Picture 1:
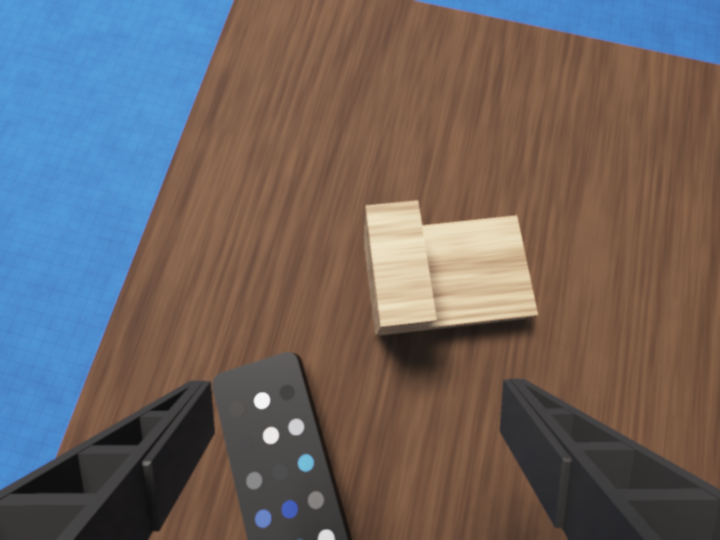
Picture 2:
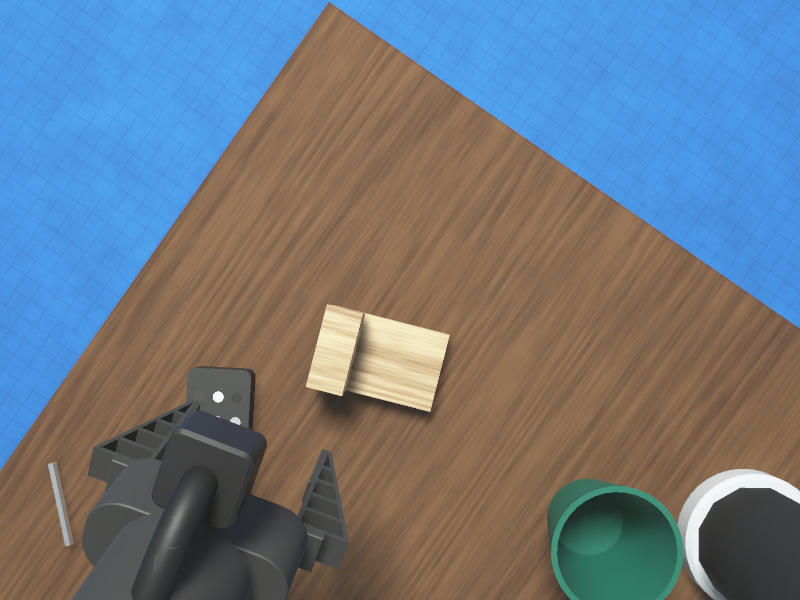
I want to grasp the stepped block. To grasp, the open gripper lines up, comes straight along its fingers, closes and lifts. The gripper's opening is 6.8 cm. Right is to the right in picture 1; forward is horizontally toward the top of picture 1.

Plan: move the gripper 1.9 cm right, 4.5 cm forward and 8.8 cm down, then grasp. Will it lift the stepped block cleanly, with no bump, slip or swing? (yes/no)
yes

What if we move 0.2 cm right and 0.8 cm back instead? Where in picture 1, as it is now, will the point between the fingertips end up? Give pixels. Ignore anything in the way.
[365, 442]
